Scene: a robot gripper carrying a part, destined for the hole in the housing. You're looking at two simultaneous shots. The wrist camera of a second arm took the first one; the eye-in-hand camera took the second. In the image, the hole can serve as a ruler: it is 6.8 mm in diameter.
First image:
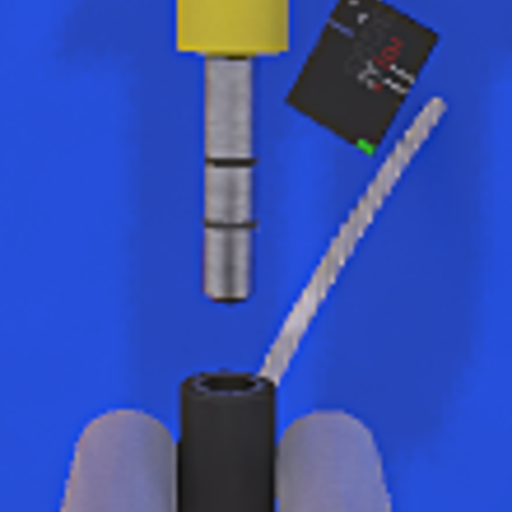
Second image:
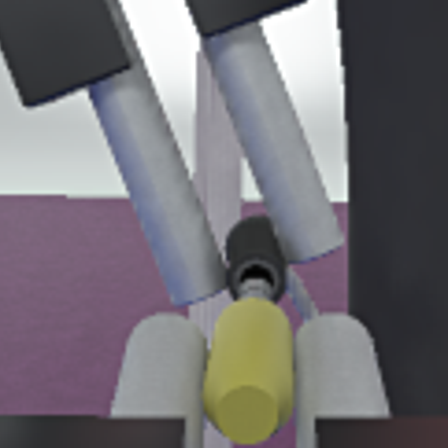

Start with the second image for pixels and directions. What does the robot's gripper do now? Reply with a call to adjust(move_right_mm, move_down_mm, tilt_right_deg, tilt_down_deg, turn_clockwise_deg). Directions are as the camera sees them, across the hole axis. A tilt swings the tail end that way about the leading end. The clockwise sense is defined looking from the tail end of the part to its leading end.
adjust(0.0, 0.1, 0, 0, 0)
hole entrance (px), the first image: (228, 384)
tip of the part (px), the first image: (229, 299)
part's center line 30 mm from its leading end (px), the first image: (232, 48)
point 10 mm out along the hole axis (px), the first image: (229, 304)
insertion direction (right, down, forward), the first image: [0.00, 0.94, 0.35]
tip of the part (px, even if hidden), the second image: (255, 293)
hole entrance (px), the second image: (256, 281)
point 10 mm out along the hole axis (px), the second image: (255, 293)
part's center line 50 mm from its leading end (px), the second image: (250, 371)
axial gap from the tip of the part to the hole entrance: 0.011 m
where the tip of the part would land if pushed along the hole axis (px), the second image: (256, 280)
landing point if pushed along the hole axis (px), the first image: (227, 384)
